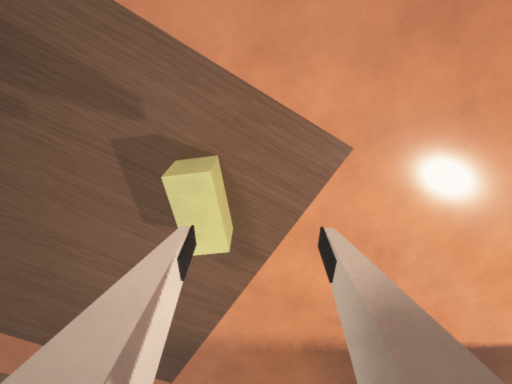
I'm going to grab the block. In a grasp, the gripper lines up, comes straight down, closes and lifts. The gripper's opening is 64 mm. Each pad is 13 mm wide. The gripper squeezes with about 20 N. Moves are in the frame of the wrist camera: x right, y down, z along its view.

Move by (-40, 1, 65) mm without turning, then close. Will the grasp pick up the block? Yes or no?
Yes

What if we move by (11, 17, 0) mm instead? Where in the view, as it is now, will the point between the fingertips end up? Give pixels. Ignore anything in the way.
(278, 267)

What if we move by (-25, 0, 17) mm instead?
(214, 230)

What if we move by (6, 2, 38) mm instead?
(265, 228)

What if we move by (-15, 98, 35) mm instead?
(234, 375)

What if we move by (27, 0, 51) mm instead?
(293, 223)

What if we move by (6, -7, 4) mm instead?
(269, 221)

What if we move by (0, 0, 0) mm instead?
(257, 236)

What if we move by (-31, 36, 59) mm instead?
(216, 269)
